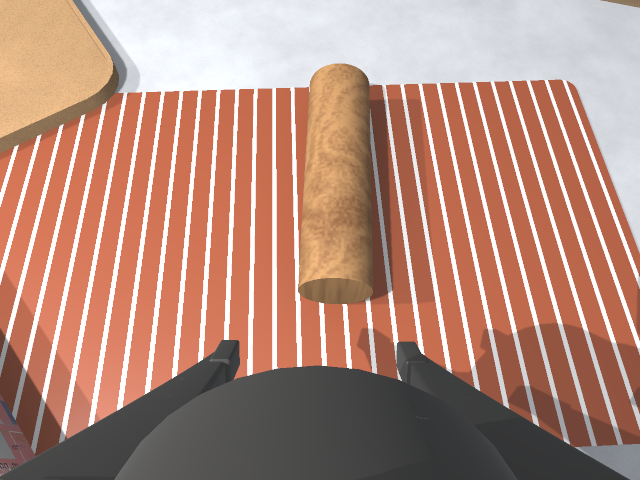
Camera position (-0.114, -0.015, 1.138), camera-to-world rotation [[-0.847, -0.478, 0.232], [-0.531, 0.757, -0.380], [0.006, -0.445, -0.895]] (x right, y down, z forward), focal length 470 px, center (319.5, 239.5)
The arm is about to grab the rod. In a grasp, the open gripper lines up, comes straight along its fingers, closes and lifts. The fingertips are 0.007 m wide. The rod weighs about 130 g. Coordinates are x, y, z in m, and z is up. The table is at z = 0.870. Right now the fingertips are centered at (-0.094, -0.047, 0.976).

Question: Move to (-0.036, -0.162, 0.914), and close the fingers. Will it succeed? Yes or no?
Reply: No
